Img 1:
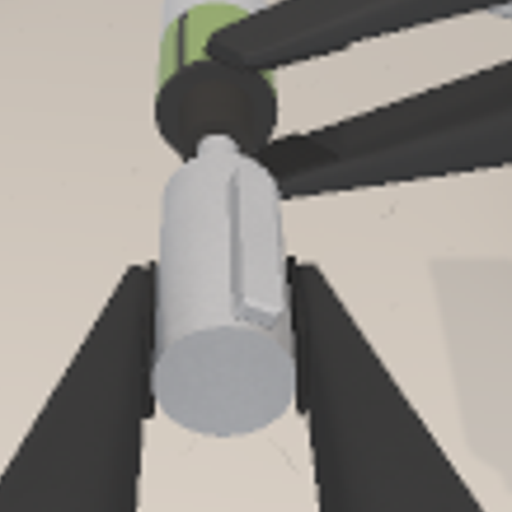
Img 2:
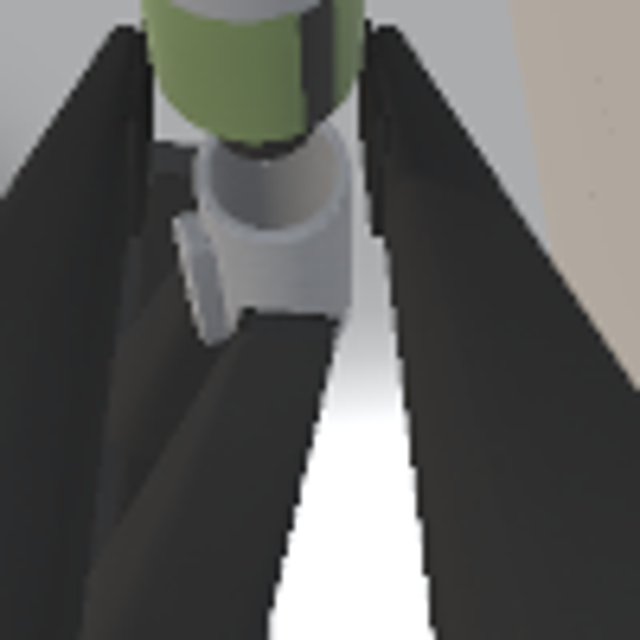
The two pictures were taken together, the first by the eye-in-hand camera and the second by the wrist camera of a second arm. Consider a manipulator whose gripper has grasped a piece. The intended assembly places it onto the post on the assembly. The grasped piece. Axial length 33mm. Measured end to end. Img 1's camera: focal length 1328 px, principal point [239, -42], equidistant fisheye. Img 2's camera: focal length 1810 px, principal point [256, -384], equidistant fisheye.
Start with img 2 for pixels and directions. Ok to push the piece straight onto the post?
Yes. It's lined up and straight, so push it straight on.
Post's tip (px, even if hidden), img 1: [217, 180]
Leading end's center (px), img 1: [220, 201]
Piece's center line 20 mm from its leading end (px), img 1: [222, 303]
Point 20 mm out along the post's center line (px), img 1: [219, 276]
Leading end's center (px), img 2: [272, 170]
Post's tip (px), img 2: [266, 145]
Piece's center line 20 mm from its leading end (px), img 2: [280, 256]
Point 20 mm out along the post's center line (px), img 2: [275, 236]
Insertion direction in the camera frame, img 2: [-0.05, -0.67, -0.74]
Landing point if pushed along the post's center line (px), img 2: [270, 149]
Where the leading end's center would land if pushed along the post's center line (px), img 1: [220, 182]
